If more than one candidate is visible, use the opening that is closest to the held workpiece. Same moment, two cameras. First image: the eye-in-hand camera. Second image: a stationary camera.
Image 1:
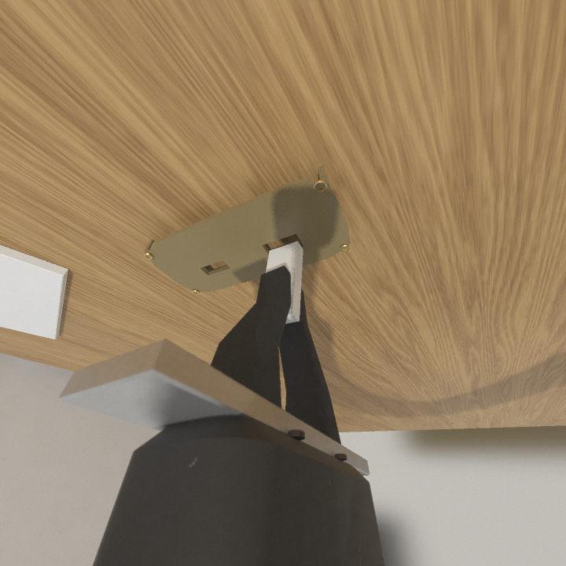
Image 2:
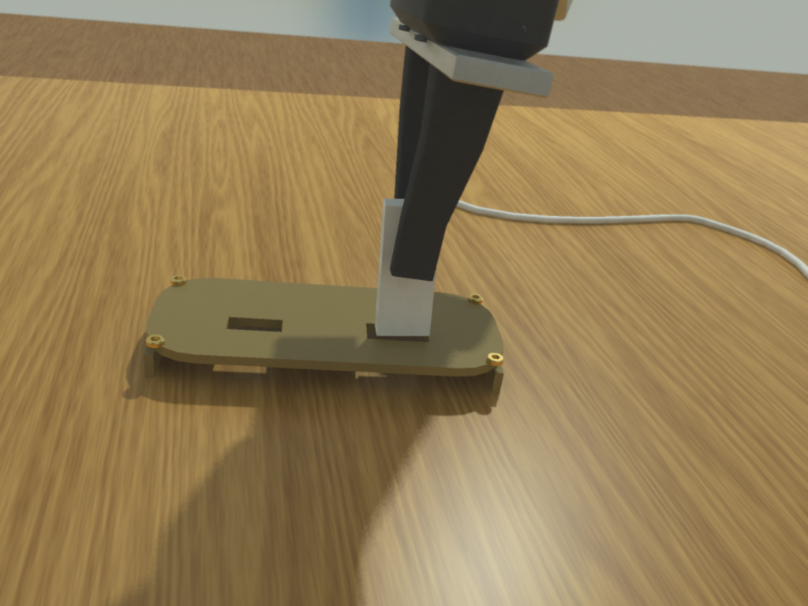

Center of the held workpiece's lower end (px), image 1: x=286, y=249
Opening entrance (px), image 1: x=282, y=245
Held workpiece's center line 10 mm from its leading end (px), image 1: x=284, y=262
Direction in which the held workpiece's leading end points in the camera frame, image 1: [0.09, -0.78, 0.62]
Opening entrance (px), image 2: x=397, y=332
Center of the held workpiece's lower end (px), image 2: x=401, y=331
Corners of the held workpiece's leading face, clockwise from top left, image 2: x=374, y=326, x=426, y=326, x=429, y=336, x=376, y=336
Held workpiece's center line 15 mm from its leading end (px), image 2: x=405, y=293
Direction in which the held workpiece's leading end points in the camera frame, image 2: [-0.07, 0.90, 0.44]
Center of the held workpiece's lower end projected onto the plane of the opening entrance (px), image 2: x=401, y=335
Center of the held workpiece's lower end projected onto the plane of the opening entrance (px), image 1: x=286, y=247
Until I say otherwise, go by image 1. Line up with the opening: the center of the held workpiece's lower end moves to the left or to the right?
Left
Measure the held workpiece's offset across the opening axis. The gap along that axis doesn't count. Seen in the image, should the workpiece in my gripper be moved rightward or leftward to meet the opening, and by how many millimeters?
Leftward, 2.1 mm
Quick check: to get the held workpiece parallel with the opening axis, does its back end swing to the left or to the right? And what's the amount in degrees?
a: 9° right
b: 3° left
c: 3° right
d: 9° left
c
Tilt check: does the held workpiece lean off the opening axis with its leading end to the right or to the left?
Right
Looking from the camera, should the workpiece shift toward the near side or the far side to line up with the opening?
Near side
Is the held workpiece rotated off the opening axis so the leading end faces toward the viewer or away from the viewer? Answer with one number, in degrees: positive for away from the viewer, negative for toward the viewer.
+1
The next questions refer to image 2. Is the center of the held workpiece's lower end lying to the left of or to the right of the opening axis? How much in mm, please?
1.5 mm right
